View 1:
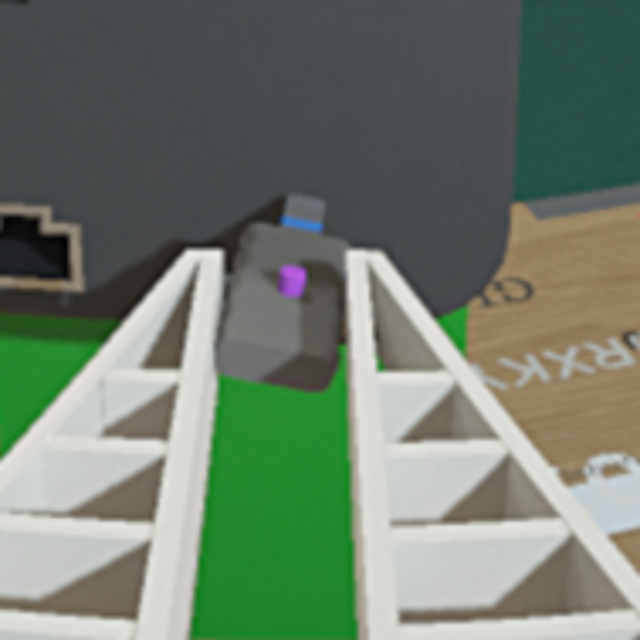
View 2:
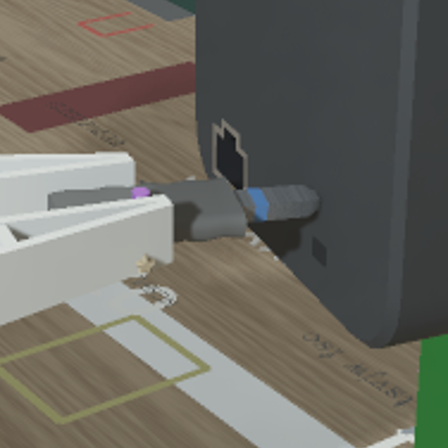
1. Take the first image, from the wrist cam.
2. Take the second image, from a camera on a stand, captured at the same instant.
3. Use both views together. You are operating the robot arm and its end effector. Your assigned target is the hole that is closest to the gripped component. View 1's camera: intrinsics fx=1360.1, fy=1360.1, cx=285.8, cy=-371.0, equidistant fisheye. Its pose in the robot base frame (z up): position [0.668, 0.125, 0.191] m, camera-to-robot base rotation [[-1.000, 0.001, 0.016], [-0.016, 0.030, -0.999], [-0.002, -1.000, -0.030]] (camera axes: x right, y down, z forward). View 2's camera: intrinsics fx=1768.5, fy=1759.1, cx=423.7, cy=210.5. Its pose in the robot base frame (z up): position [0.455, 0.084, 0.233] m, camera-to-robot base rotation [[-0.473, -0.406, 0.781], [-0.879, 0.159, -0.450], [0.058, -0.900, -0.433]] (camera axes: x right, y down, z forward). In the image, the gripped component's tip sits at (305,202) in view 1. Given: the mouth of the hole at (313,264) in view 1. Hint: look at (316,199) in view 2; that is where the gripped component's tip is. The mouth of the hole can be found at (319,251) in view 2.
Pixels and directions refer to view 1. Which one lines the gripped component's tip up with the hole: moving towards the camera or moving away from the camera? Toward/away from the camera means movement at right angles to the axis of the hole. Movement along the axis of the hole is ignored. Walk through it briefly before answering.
View 1: tip at (305,202), hole at (313,264)
View 2: tip at (316,199), hole at (319,251)
Let g be the gap along the axis, d the offset away from view 1's camera, and s the offset to the right in view 1
s ≈ -0.9 mm
In view 1 it looks -7.3 mm out along the axis: 0.48 g + 0.88 d = -7.3
In view 2 it looks -1.1 mm out along the axis: 0.92 g + 0.19 d - 0.34 s = -1.1
Solving: g = 0.2 mm, d = -8.4 mm
Answer: Away
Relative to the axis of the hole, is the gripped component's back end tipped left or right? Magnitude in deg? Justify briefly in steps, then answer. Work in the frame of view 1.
Tip at (305,202)
30 mm back along its center line: (282,321)
If it were straight, that would be at (304,334)
The difference has a component of 22.6 px left
At about 10.55 px/mm, that's 22.6 / 10.55 = 2.1 mm
Its back end leans asin(2.1 / 30) = 4° that way, so its tip points right
Answer: 4° left
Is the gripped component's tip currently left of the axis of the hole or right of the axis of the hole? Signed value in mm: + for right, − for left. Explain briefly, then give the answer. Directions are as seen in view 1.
Tip at (305,202), hole at (313,264)
Gap along the axis ≈ 0.3 mm
Pushed straight in, it lands at (305,201)
Its miss has a component of 7.7 px left
Scale that way ≈ 8.6 px/mm
Offset = 7.7 / 8.6 = 0.9 mm
Answer: -0.9
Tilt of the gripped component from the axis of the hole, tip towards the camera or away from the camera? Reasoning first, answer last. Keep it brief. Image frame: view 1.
If it were straight, the gripped component would be seen about 26° from end-on
It's seen about 23° from end-on
Its back end leans 26 - 23 = 3° towards the camera, so its tip points away from the camera
Answer: Away
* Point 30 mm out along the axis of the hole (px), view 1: (314,403)
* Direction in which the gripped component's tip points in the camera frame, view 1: [0.09, 0.02, 1.00]
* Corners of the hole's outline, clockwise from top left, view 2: (312,234), (326,248), (325,269), (312,255)
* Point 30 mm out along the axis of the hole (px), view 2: (128,287)
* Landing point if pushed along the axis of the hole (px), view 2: (318,199)
